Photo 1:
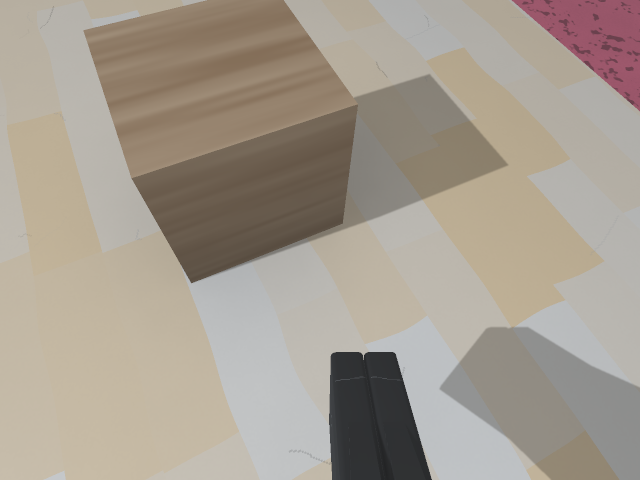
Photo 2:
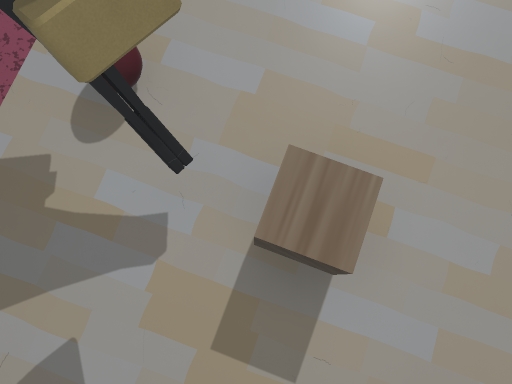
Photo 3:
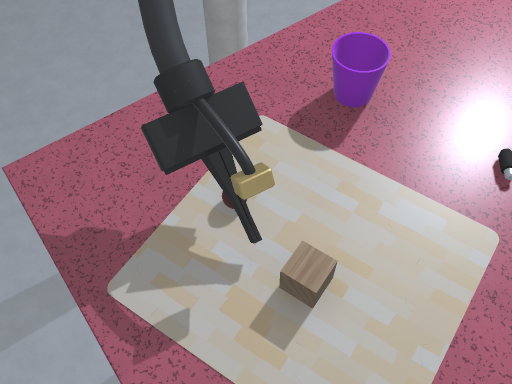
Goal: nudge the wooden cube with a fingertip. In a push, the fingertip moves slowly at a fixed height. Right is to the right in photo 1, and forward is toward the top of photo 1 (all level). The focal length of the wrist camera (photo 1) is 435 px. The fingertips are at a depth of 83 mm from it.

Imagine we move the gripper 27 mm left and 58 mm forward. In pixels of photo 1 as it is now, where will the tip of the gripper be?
(244, 153)

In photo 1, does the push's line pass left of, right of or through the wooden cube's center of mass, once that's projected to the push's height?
Through it

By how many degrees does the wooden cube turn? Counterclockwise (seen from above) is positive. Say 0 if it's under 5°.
0

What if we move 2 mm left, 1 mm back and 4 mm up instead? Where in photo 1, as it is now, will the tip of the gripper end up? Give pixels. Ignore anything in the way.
(353, 389)

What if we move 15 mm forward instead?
(357, 313)
